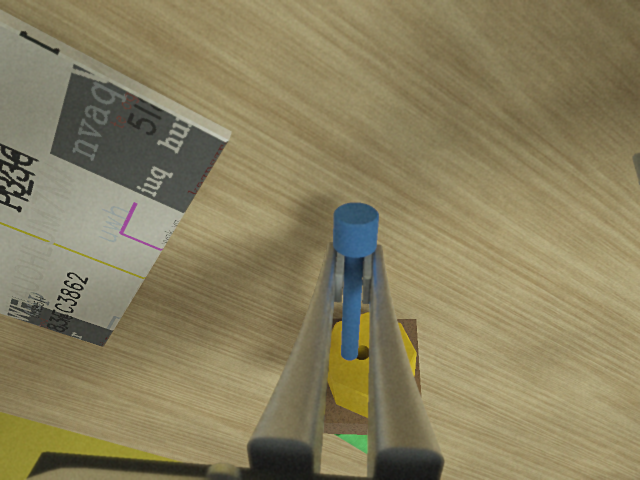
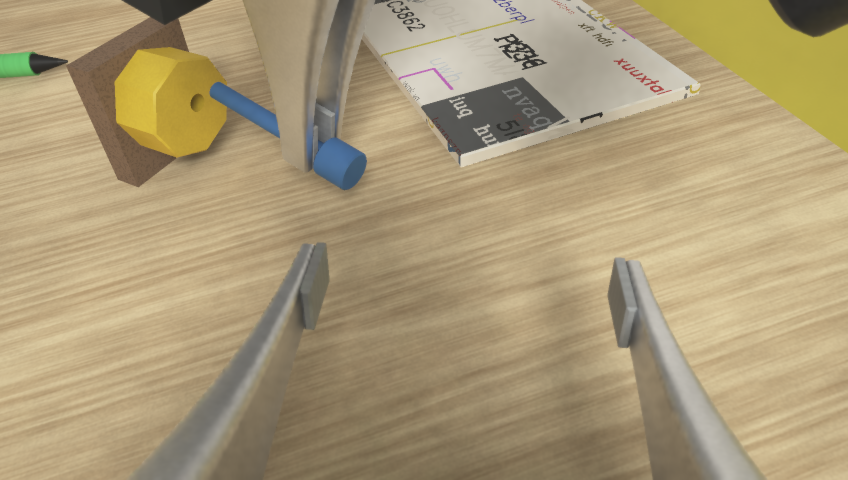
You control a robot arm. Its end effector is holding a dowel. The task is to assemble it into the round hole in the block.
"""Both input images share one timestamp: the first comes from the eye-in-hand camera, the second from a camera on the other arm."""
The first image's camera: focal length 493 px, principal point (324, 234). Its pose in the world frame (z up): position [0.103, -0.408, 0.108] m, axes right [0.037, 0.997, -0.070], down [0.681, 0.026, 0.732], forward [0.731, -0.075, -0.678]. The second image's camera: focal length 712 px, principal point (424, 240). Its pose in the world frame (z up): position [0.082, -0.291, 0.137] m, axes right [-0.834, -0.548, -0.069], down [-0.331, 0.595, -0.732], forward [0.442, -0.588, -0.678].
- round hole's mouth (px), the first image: (361, 352)
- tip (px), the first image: (349, 354)
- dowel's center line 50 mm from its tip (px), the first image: (355, 225)
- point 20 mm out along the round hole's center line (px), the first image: (359, 319)
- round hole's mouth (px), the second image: (197, 102)
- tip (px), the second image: (215, 89)
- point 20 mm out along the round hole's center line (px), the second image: (247, 117)
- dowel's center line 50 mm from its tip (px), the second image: (343, 165)
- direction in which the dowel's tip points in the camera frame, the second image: [-0.81, -0.50, 0.30]
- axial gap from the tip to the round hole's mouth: 5.4 mm
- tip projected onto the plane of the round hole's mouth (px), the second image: (202, 85)
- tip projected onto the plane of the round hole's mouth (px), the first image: (350, 362)
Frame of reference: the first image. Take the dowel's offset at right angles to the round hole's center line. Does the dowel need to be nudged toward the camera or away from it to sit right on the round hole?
Away from it
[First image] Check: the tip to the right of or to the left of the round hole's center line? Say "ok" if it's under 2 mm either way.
left
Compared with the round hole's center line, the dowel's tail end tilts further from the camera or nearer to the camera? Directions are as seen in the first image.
further
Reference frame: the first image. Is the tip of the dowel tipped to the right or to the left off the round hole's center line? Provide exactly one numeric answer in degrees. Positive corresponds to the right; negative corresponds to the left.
-6.1
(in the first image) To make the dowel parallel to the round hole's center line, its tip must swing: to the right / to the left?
right
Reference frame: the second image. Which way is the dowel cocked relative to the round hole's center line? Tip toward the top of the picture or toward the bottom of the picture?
up
